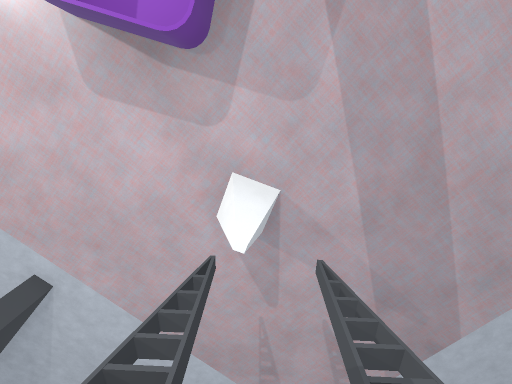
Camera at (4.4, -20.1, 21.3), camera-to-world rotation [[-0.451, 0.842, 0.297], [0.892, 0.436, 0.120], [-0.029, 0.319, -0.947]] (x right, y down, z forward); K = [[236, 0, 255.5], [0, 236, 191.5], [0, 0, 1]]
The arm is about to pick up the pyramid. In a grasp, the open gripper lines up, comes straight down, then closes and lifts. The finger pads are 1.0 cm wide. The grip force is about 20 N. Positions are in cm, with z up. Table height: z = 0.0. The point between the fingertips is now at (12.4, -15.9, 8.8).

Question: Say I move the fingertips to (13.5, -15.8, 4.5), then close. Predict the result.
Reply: It slips out as the fingers close.

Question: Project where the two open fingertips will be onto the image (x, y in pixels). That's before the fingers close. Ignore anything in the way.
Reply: (220, 241) and (297, 244)

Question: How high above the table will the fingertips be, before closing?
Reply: 4.5 cm

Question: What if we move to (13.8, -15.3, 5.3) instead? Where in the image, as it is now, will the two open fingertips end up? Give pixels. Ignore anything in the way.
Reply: (222, 252) and (302, 255)
